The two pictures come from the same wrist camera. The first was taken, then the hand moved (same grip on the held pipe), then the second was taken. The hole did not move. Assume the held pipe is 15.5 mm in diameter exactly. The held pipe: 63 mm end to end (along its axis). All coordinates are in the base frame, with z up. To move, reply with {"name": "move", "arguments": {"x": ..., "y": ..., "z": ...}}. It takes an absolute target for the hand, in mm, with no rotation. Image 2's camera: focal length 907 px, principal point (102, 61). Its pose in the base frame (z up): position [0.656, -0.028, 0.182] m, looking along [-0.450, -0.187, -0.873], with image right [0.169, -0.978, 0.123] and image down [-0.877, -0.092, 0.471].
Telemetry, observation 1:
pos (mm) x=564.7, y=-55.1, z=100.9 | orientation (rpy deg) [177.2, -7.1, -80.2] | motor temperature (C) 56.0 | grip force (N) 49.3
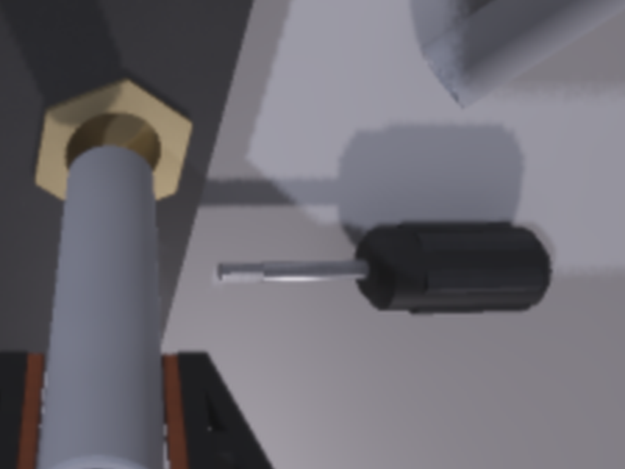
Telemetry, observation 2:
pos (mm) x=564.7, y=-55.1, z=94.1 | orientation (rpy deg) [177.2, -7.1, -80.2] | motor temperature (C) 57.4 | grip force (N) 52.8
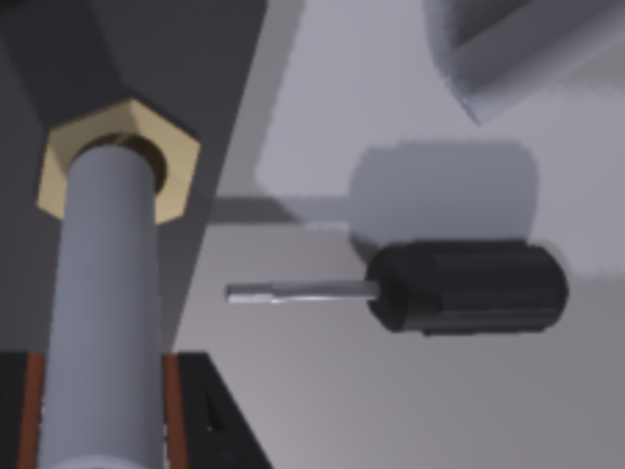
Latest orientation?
[177.2, -7.1, -80.2]

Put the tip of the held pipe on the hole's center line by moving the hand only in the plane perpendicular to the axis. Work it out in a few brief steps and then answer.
Now at x=564.7, y=-55.1, z=94.1
Move by x=0.2, y=-1.7, z=0.0
x: 564.7 + 0.2 = 564.9
y: -55.1 - 1.7 = -56.8
z: 94.1 + 0.0 = 94.1
Final answer: {"name": "move", "arguments": {"x": 564.9, "y": -56.8, "z": 94.1}}

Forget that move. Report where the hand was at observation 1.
x=564.7, y=-55.1, z=100.9

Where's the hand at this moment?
x=564.7, y=-55.1, z=94.1
